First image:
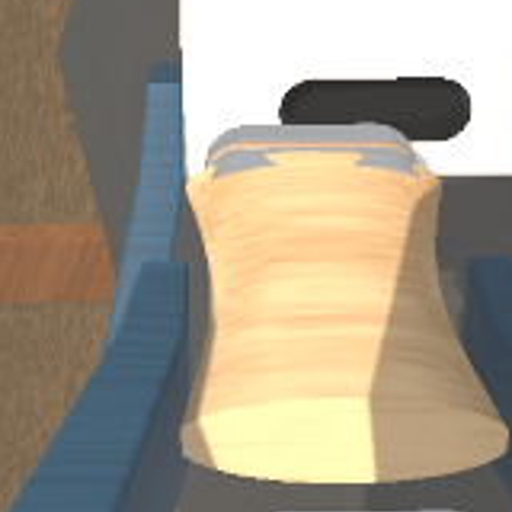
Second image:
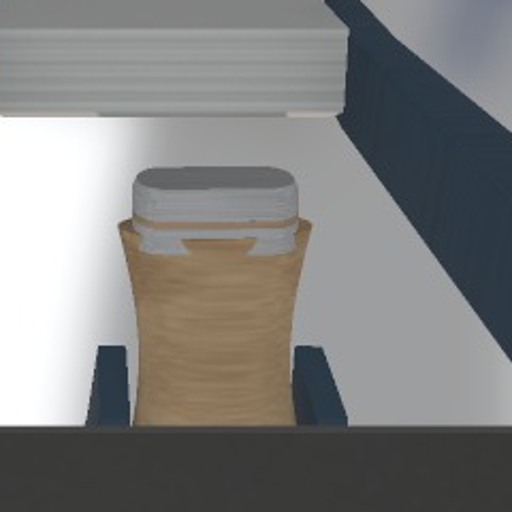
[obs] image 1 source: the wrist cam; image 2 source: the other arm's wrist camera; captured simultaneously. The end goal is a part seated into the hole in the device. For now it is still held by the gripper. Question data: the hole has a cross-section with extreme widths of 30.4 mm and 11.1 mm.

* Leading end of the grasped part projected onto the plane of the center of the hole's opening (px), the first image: (301, 111)
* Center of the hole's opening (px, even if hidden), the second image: (153, 92)
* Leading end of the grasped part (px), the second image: (215, 177)
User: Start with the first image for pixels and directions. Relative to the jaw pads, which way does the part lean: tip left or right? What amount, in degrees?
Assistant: 1° right
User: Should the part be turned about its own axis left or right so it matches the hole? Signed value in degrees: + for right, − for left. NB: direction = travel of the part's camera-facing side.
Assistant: 0
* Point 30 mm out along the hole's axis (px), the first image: (401, 196)
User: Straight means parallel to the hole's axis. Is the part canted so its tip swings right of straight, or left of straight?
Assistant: Right
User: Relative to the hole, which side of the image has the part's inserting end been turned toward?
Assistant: Right
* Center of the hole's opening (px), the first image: (375, 111)
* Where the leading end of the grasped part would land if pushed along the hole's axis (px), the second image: (217, 92)
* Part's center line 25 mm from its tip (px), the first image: (320, 254)
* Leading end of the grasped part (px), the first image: (309, 155)
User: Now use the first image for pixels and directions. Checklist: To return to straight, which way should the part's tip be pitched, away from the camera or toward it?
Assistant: The tip should be pitched 5° away from the camera.
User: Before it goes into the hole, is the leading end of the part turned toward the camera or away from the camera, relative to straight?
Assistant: toward
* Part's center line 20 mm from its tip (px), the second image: (214, 282)
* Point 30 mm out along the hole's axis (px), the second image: (150, 245)
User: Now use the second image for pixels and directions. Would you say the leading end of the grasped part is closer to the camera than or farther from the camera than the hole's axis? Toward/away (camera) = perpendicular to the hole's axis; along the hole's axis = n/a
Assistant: Farther
